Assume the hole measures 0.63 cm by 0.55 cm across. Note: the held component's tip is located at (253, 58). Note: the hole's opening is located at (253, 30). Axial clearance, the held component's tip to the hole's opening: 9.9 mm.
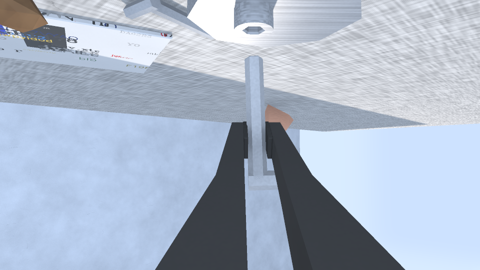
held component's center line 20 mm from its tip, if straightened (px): (253, 119)
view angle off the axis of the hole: 68°
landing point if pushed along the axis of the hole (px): (253, 28)
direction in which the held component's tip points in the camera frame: [-0.03, -0.99, 0.12]
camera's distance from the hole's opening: 11.0 cm

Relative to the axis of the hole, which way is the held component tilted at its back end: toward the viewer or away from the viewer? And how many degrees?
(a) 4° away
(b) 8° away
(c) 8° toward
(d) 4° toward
d

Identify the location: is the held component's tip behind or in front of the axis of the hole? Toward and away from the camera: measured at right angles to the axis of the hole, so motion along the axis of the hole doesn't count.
in front

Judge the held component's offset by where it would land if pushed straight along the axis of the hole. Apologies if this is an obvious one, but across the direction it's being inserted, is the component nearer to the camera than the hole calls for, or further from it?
nearer

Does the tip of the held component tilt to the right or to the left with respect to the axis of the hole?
left

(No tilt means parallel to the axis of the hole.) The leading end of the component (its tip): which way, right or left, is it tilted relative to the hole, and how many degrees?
Left, 2°
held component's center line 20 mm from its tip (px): (255, 118)
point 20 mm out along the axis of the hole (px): (253, 89)
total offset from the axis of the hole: 1.7 mm
